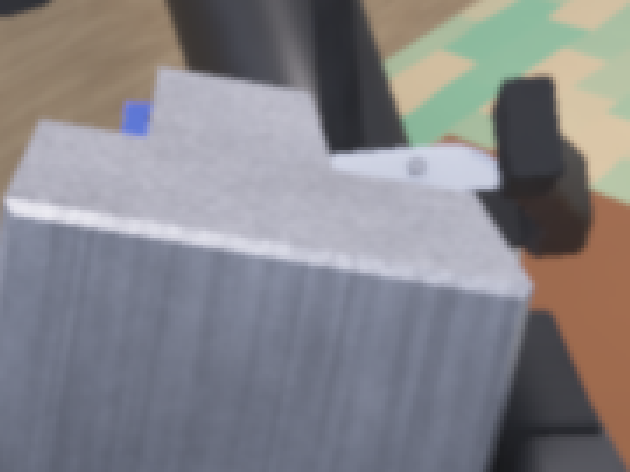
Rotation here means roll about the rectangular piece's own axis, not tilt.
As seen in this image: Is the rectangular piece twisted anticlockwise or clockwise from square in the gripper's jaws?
clockwise

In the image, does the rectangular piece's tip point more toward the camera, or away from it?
away

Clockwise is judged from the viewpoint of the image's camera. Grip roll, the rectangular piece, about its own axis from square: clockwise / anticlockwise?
clockwise

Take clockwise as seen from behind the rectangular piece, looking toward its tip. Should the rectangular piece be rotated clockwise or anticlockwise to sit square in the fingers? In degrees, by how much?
anticlockwise, 11°
